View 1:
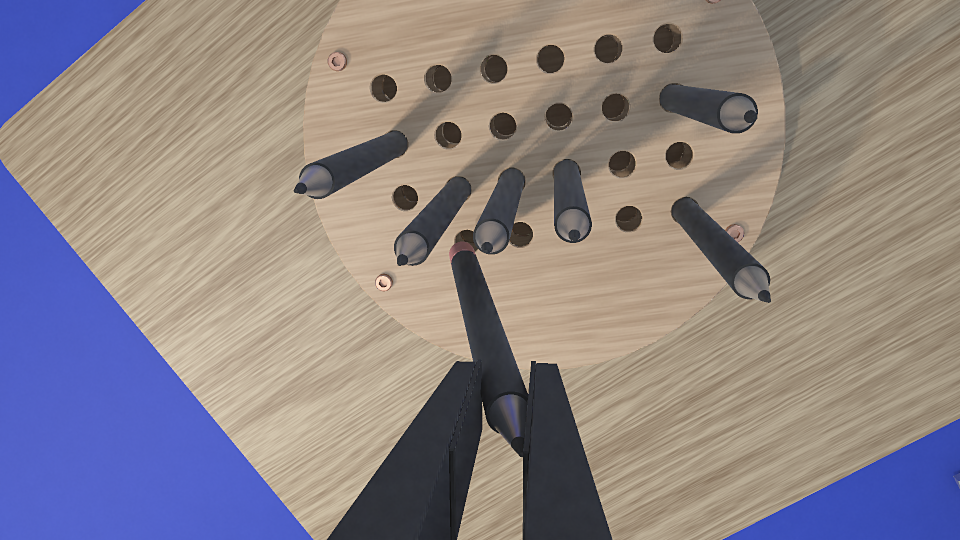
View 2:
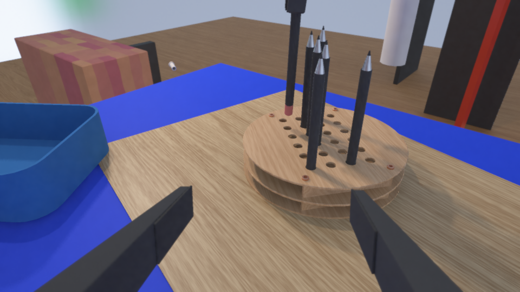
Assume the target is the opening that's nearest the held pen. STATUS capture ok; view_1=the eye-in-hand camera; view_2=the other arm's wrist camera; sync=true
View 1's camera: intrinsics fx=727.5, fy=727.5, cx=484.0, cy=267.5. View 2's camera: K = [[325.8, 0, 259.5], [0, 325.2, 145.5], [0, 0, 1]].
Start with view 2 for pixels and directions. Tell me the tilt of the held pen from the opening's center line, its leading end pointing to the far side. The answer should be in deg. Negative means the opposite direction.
11

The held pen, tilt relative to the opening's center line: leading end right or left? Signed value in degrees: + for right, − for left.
-1

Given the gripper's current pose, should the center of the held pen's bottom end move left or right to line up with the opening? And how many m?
left, 0.0001 m

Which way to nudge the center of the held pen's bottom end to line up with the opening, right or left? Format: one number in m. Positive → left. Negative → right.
0.0001
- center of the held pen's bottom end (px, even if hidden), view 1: [461, 253]
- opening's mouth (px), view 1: [467, 242]
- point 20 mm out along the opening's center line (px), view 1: [459, 257]
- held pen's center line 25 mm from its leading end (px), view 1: [468, 275]
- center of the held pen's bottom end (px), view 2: [288, 114]
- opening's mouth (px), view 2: [287, 127]
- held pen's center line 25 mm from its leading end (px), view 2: [290, 91]
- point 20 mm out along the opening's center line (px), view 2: [288, 109]
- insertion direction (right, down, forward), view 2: [0.00, 0.86, 0.52]
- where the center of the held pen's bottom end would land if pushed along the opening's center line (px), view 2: [287, 127]
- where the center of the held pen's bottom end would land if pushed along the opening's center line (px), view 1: [467, 242]
